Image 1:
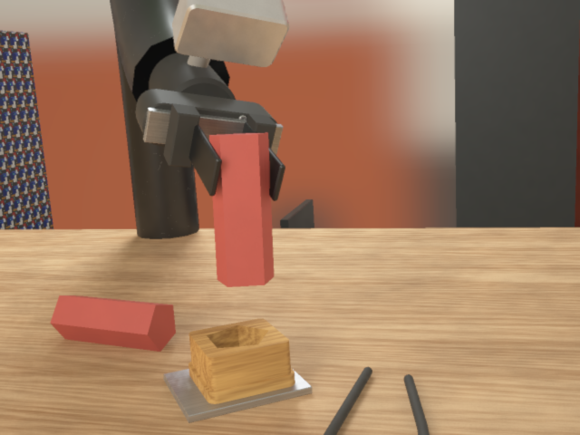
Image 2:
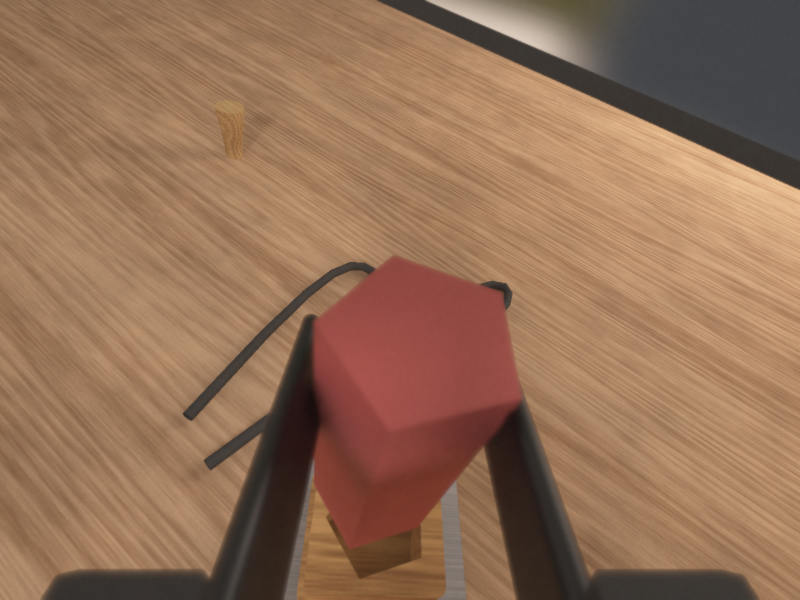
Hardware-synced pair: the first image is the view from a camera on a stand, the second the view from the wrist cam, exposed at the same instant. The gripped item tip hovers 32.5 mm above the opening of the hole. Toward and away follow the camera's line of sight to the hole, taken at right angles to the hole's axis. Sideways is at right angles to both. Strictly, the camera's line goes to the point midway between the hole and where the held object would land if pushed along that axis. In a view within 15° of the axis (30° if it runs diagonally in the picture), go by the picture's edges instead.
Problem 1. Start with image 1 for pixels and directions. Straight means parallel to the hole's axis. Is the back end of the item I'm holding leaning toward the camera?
No.

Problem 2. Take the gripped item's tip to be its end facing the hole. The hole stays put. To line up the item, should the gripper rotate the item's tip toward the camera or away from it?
Rotate the tip 3° away from the camera.

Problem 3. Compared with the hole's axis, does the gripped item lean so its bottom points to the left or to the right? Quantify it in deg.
1 degree left

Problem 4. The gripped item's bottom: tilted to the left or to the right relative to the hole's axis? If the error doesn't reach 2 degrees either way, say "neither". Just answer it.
neither

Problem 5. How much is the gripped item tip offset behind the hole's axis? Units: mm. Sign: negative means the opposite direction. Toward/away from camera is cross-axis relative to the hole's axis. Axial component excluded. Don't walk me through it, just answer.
1.9

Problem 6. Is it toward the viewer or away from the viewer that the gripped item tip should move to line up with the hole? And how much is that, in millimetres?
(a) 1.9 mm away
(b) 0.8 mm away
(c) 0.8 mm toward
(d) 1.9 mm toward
d

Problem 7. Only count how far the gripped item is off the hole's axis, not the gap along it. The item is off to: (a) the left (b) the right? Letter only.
b

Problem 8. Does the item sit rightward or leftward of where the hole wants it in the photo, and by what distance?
Rightward, 7.0 mm
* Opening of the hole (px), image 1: (237, 336)
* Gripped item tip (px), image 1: (245, 280)
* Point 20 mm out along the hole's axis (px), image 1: (235, 303)
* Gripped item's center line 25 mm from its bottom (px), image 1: (243, 237)
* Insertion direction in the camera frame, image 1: [0.06, 0.98, 0.20]
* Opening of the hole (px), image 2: (378, 520)
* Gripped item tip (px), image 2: (371, 488)
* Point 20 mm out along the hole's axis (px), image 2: (388, 503)
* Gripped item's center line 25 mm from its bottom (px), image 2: (381, 459)
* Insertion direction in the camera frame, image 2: [-0.19, 0.66, 0.73]
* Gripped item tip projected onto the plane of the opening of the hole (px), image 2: (358, 518)
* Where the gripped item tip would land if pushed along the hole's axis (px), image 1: (249, 334)

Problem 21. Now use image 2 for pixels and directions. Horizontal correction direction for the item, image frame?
right

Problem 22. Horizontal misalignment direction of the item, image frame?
left
